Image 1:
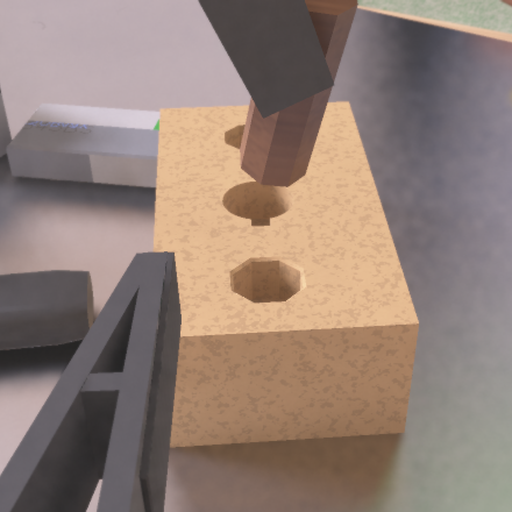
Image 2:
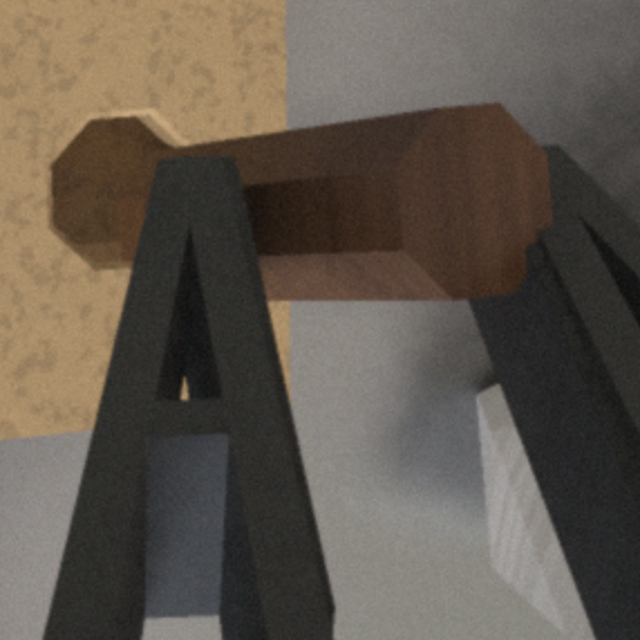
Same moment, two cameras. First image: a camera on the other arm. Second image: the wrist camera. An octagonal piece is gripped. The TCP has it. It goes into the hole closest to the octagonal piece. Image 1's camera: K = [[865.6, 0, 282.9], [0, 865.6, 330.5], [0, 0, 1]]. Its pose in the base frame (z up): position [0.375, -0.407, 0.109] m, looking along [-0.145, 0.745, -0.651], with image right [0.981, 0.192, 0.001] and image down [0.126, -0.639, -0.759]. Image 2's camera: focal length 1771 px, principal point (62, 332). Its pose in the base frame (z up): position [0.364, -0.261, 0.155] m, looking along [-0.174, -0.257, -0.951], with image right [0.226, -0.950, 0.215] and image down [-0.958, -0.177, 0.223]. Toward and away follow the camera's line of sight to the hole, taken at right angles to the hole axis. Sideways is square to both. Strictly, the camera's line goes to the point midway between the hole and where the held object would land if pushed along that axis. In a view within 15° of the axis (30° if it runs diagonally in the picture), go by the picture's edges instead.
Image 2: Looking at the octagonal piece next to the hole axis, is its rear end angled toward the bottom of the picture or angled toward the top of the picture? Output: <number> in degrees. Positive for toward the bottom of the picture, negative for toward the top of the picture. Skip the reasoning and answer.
-17
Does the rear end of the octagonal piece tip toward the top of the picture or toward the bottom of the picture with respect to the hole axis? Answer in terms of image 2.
Up
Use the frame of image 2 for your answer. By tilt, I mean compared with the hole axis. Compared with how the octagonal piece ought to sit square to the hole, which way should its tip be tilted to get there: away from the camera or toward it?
Away from the camera
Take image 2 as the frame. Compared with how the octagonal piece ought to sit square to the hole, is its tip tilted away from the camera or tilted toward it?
Toward it
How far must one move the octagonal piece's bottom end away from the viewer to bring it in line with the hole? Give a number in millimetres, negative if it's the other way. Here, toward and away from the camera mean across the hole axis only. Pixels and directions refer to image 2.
1.6
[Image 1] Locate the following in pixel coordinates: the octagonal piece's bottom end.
(272, 162)
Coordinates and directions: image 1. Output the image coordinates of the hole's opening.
(267, 278)
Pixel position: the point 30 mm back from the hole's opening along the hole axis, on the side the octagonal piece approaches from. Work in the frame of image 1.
(265, 107)
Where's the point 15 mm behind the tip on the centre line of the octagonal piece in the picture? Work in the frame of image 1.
(293, 81)
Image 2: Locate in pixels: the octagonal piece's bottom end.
(183, 223)
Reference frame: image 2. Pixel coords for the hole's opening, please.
(124, 190)
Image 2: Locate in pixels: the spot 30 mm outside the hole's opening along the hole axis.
(247, 263)
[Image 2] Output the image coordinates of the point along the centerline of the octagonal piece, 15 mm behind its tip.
(315, 213)
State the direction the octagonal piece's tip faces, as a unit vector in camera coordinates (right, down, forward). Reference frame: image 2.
[-0.45, -0.02, 0.89]
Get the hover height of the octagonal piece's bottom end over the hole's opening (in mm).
20.6
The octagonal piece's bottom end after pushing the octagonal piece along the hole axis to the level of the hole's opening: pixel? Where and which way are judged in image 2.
(107, 178)
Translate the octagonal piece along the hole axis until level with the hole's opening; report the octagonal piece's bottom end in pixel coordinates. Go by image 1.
(273, 273)
